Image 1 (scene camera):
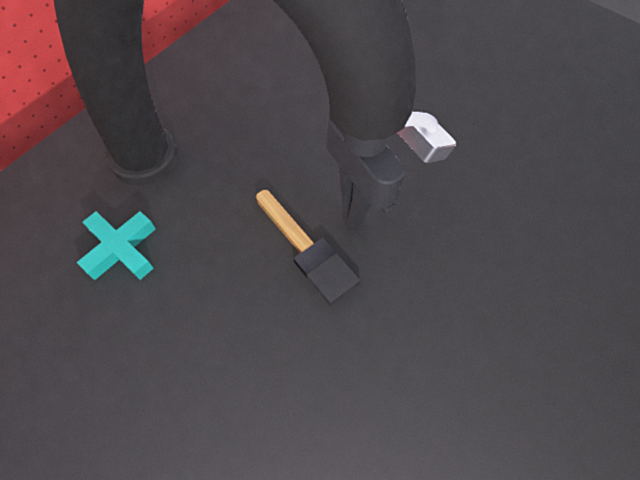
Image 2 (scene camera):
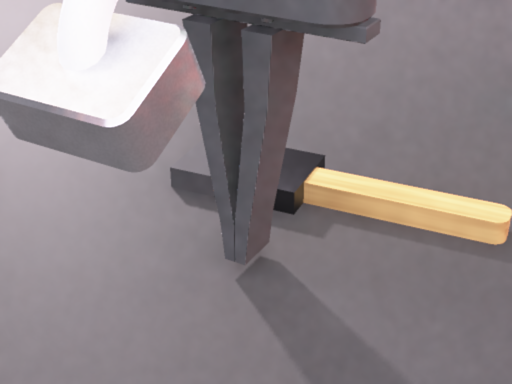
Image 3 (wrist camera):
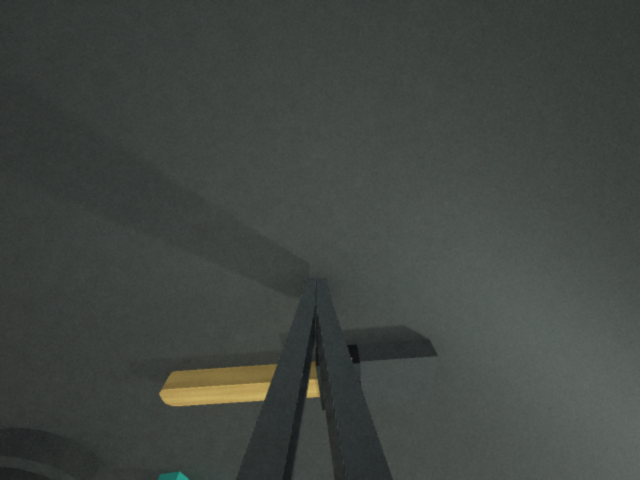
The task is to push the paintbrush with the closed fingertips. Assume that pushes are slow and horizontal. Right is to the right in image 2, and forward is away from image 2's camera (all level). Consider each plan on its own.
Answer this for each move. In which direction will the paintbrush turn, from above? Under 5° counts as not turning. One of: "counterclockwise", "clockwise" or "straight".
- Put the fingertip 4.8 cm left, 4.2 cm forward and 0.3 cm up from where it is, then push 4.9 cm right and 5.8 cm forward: clockwise
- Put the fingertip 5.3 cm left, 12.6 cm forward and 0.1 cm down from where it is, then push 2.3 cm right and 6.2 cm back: counterclockwise
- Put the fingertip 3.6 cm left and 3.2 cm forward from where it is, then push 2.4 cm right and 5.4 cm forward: clockwise
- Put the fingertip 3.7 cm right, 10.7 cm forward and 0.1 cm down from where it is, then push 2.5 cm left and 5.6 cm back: counterclockwise
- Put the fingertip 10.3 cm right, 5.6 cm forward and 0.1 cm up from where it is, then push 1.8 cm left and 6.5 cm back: clockwise
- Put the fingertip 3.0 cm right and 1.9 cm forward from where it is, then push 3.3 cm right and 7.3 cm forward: counterclockwise
